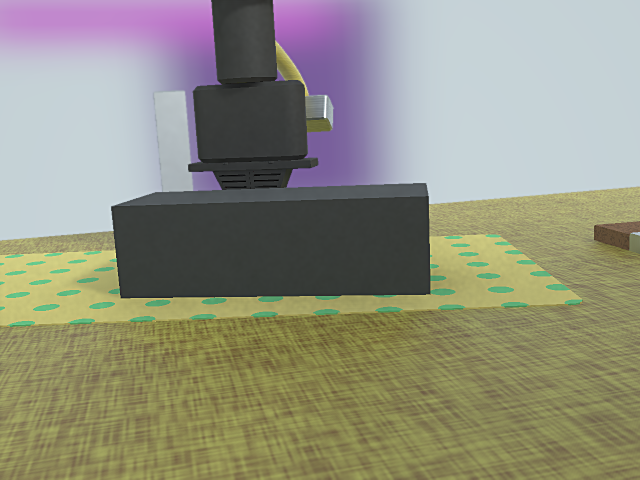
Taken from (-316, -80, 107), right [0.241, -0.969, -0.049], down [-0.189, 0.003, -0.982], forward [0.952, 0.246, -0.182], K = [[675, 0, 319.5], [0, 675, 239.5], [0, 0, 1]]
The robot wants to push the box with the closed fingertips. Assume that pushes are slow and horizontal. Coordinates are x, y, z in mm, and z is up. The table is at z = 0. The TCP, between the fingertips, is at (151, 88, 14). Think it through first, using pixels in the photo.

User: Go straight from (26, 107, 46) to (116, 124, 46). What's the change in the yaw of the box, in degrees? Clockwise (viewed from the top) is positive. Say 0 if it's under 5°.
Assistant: Center of mass: (279, 238)
Path: (150, 232) to (190, 209)
Looking along the push, its line passes 65 mm left of the center of mass.
Pushing on the left turns it clockwise.
Answer: 32
